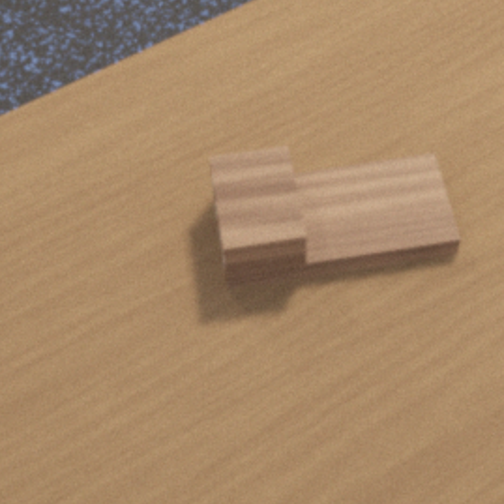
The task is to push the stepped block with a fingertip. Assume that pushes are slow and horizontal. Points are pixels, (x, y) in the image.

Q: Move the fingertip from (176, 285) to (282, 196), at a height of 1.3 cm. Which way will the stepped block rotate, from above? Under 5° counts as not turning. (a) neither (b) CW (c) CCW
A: b
